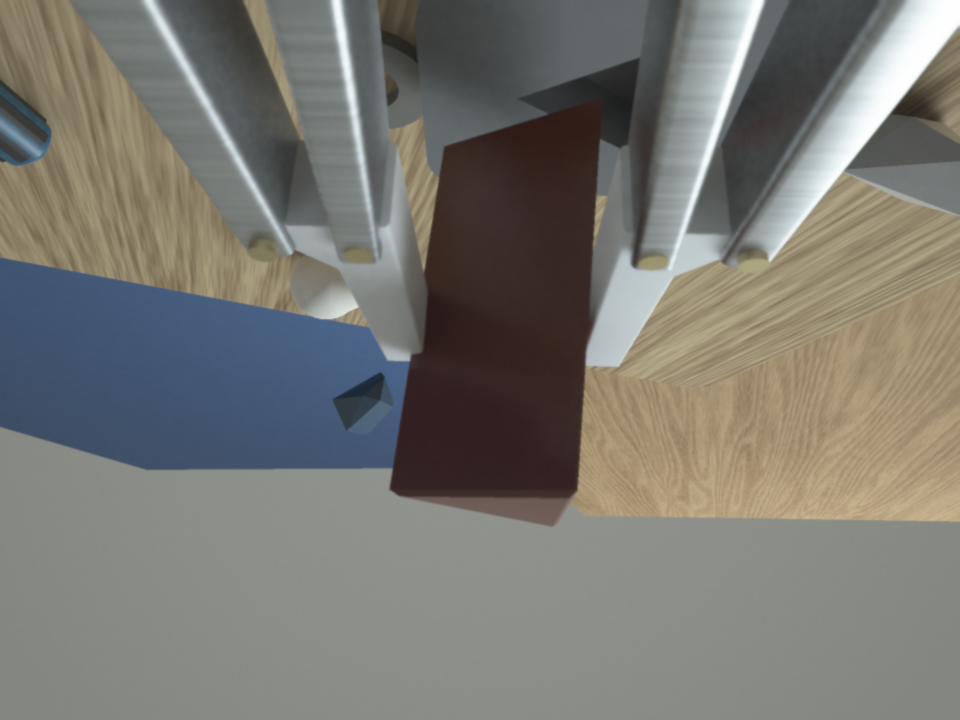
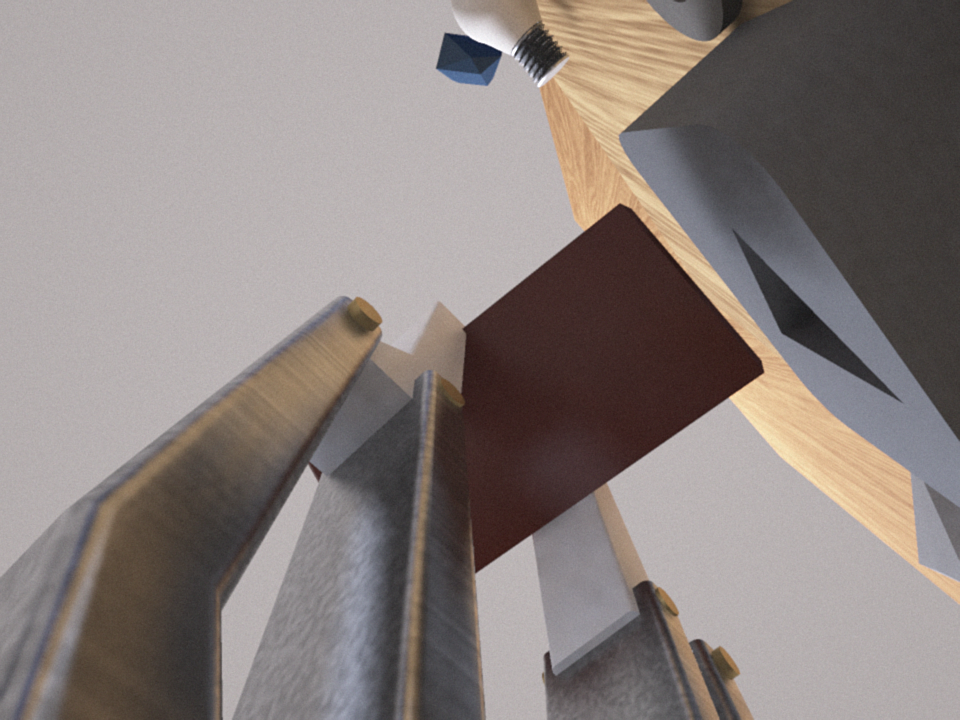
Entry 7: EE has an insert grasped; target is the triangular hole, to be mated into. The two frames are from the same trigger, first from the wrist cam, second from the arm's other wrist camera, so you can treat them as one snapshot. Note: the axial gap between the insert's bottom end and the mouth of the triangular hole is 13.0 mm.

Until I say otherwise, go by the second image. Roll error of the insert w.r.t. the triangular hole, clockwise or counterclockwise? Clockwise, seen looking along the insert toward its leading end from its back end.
counterclockwise
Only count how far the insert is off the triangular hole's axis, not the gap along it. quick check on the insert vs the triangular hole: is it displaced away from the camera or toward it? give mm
toward the camera, 5.7 mm
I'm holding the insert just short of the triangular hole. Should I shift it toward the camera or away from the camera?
I should shift it away from the camera.
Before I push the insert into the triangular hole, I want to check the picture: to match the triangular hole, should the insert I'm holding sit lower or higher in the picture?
lower
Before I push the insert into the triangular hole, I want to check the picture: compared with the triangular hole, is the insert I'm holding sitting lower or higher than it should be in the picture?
higher
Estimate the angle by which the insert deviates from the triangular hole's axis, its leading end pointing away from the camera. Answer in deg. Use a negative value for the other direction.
1
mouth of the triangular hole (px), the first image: (617, 104)
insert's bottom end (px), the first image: (541, 150)
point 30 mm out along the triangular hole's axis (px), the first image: (618, 205)
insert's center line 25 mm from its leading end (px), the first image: (533, 236)
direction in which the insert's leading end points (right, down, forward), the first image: [0.11, -0.93, 0.35]
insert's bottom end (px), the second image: (692, 293)
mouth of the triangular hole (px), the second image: (800, 320)
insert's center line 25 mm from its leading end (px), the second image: (595, 365)
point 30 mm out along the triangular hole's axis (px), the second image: (683, 410)
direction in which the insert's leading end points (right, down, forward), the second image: [0.77, -0.60, -0.19]
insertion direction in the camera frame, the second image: [0.74, -0.64, -0.20]
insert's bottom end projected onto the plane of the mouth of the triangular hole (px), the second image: (744, 251)
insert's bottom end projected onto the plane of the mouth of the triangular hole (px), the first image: (543, 108)
